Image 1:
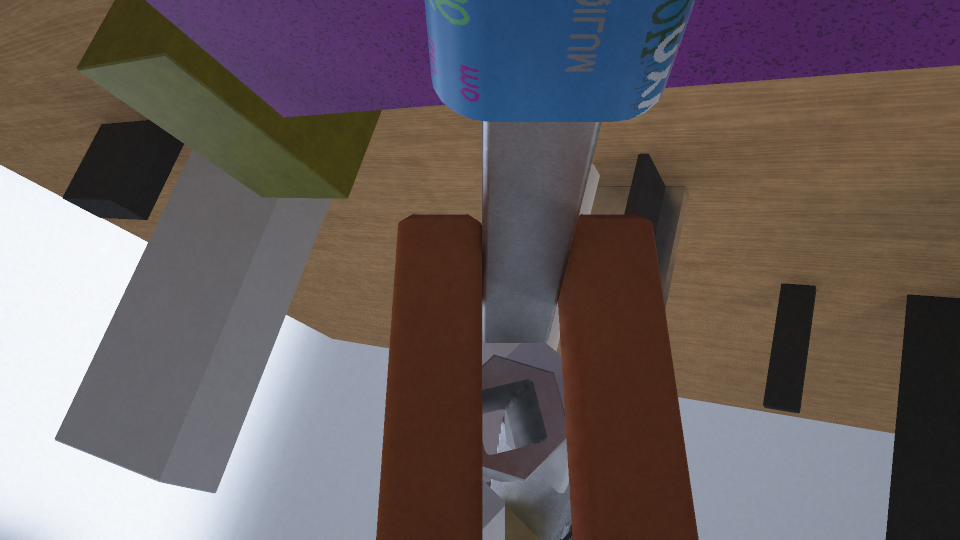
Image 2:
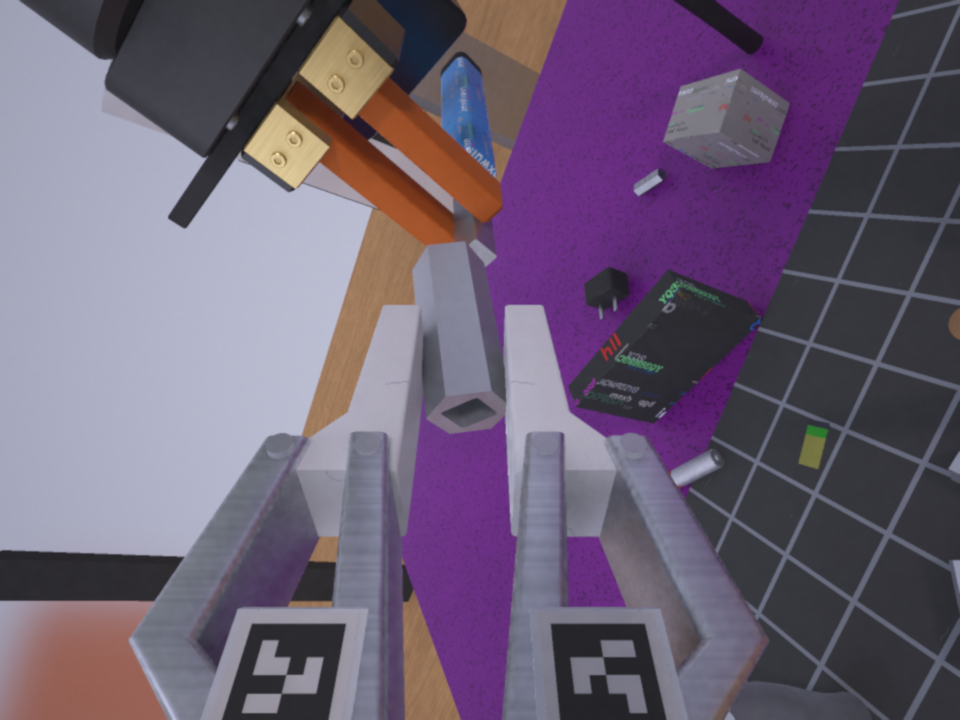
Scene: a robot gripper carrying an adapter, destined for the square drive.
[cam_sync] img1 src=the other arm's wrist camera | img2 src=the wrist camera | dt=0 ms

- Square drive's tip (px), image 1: [514, 311]
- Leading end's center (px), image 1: [509, 416]
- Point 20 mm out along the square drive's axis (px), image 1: [509, 358]
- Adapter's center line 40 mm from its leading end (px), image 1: [492, 433]
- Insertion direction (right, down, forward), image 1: [0.00, -0.45, -0.89]
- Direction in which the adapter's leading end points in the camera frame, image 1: [0.05, -0.29, -0.95]
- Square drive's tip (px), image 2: [475, 257]
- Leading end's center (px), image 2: [448, 265]
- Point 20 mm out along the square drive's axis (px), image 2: [479, 298]
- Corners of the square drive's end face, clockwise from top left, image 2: [453, 257], [475, 238], [497, 256], [475, 274]
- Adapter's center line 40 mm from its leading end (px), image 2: [465, 386]
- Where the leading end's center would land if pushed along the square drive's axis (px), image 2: [447, 236]
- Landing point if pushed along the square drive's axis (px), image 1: [513, 388]
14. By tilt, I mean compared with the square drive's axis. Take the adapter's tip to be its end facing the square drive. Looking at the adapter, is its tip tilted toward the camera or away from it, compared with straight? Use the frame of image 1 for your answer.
toward
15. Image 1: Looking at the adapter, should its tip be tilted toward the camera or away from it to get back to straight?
away
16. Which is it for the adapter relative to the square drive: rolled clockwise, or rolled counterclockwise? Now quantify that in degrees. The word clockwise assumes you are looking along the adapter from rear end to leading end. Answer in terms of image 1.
Clockwise, 14°
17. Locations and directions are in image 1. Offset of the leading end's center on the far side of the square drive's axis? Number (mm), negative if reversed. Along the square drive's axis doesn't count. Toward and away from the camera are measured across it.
-11
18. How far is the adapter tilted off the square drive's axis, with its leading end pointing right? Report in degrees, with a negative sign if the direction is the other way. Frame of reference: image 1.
4
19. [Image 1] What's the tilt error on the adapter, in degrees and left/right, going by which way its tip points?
4° right
